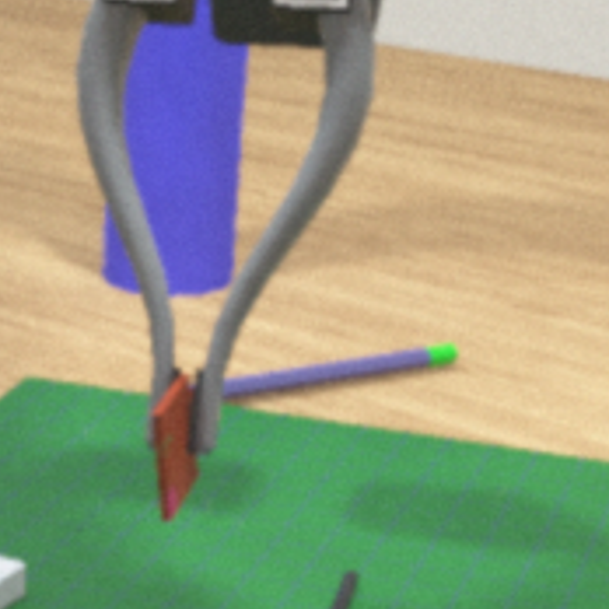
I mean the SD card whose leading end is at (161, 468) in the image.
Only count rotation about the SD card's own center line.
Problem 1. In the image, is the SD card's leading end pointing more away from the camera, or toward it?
toward
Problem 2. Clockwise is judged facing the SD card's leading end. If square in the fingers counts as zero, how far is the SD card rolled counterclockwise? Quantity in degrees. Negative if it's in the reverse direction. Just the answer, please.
8.1
